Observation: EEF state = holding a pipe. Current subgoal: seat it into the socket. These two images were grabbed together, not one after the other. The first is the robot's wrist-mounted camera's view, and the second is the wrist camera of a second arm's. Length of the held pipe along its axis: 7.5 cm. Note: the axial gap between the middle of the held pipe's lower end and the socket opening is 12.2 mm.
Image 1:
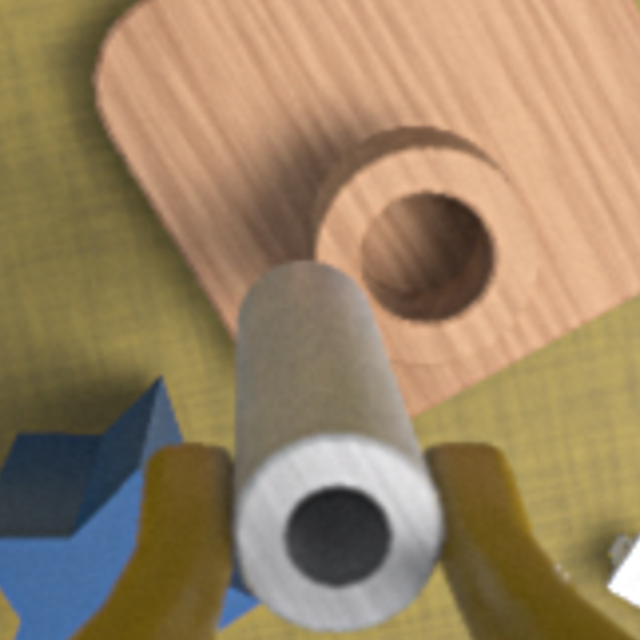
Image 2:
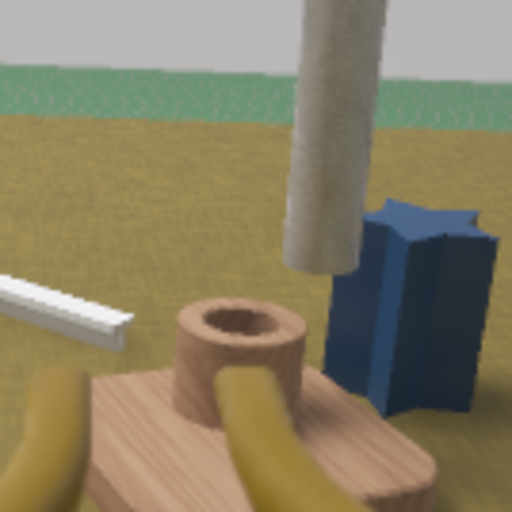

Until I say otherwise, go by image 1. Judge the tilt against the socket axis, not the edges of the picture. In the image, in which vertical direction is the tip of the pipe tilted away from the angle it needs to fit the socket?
Down
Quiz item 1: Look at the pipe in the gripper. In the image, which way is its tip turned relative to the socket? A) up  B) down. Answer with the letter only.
B
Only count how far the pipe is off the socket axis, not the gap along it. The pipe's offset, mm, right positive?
-15 mm
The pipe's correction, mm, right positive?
15 mm
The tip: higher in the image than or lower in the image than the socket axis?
Lower
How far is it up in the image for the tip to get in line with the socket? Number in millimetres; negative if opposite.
6
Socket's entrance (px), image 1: (426, 259)
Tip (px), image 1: (304, 328)
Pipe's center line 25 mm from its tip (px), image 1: (313, 379)
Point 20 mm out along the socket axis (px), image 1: (441, 295)
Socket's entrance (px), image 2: (242, 320)
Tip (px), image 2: (320, 262)
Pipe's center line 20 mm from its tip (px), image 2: (329, 167)
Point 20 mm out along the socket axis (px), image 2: (251, 227)
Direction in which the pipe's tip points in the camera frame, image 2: [-0.03, 0.92, 0.40]
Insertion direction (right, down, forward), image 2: [-0.05, 0.93, 0.38]
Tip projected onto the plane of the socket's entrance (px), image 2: (313, 317)
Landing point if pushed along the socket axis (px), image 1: (303, 304)
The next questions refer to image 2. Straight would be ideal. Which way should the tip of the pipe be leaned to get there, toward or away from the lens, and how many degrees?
Toward the lens, 2°
